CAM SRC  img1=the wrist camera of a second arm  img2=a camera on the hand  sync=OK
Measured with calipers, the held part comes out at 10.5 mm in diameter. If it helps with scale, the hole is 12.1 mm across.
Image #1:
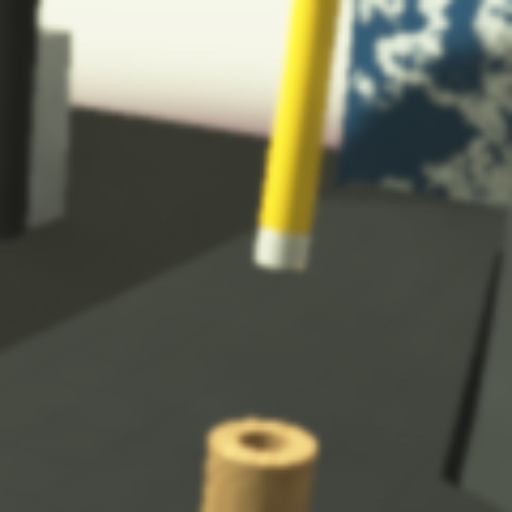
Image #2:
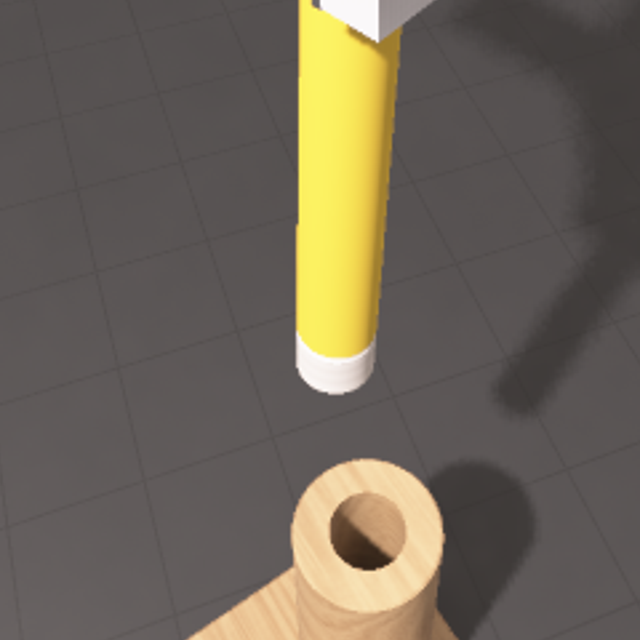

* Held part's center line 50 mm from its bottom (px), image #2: (347, 91)
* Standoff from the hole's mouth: 38.2 mm
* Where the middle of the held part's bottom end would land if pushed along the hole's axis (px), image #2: (336, 498)
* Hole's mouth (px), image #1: (263, 441)
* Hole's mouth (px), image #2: (367, 530)
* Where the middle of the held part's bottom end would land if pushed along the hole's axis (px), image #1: (263, 428)
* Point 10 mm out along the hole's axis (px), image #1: (267, 399)
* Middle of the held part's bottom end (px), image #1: (280, 265)
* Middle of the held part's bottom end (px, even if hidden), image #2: (335, 363)
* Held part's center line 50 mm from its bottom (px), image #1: (312, 36)

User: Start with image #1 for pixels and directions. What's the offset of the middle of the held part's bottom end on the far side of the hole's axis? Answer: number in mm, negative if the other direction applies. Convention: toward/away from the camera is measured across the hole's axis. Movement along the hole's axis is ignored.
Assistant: 7.0

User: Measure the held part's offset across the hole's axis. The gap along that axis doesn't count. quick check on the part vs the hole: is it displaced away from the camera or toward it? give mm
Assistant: away from the camera, 7.0 mm

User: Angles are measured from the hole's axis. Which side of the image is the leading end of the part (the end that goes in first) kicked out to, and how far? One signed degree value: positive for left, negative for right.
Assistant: 3°

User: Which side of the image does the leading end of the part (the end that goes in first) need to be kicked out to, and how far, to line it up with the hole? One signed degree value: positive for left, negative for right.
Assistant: -3°
